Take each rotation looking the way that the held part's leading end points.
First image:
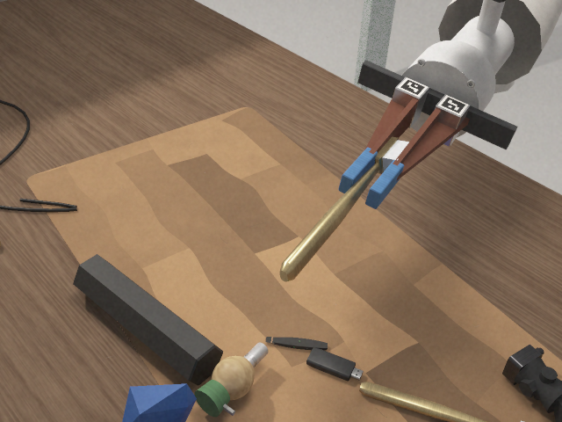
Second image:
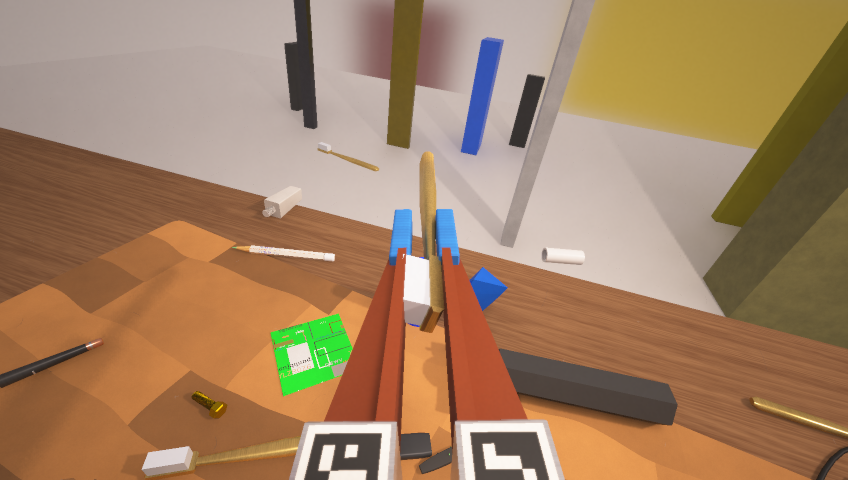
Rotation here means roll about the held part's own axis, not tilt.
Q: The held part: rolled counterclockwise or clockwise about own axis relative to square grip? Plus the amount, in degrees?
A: Clockwise, 18°
